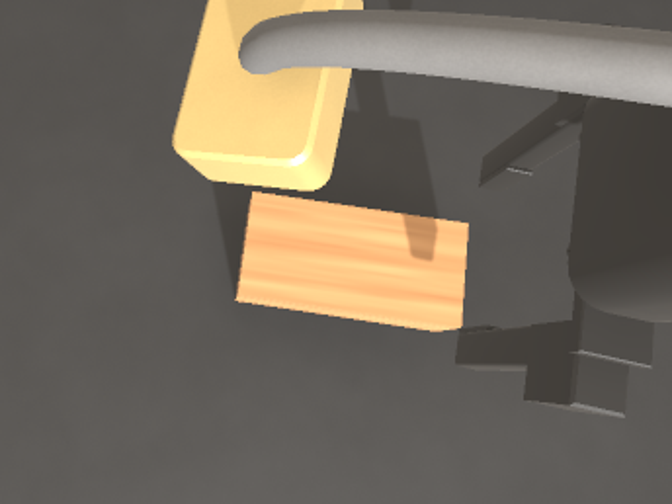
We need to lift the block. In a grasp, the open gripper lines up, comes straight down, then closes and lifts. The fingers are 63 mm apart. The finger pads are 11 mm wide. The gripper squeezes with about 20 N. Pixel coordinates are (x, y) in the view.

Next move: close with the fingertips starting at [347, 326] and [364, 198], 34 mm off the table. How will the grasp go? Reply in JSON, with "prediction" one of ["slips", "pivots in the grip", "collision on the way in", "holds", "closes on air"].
{"prediction": "holds"}
